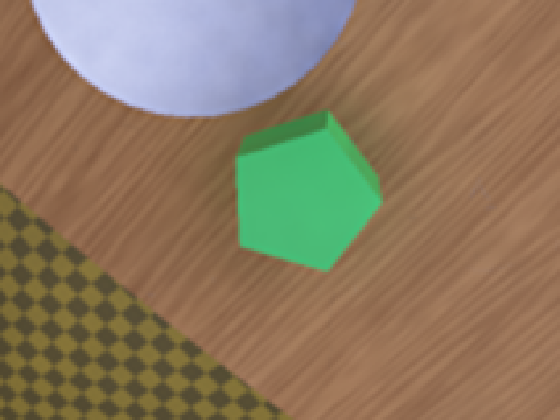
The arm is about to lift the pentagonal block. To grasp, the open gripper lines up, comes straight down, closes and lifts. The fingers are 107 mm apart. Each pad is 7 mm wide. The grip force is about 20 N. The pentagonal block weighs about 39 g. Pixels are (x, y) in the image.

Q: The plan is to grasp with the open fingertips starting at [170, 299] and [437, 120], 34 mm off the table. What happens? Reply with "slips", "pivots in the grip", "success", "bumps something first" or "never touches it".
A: never touches it
